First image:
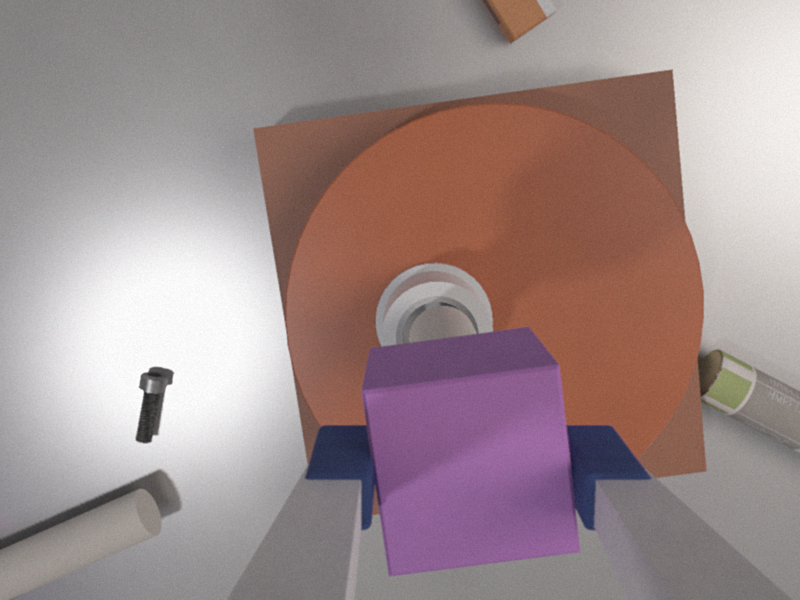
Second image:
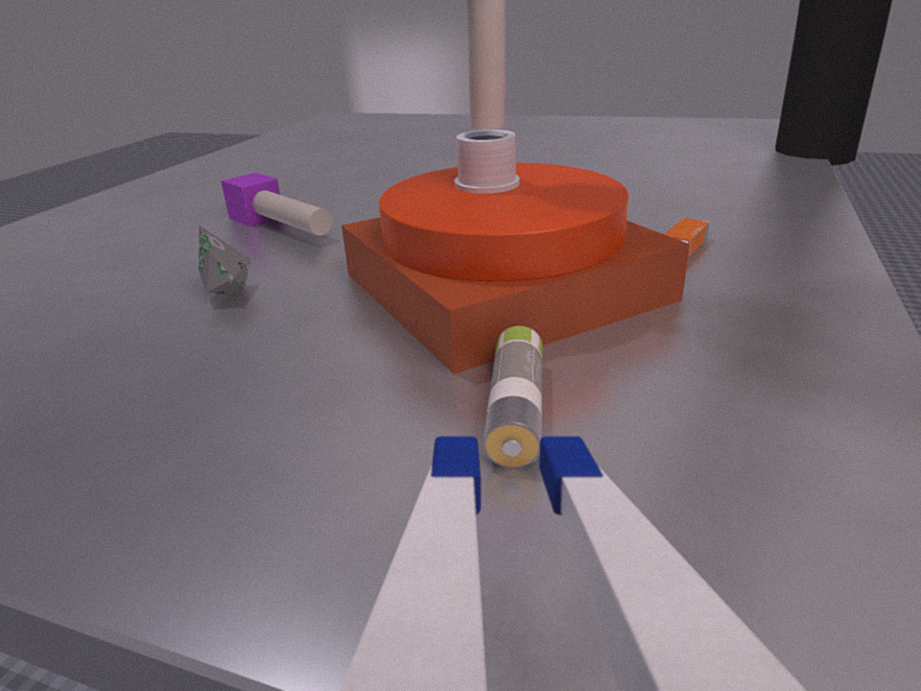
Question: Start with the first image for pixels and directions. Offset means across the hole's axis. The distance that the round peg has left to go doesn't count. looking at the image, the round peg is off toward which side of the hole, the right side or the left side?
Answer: the right side
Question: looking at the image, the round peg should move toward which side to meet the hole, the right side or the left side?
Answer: the left side
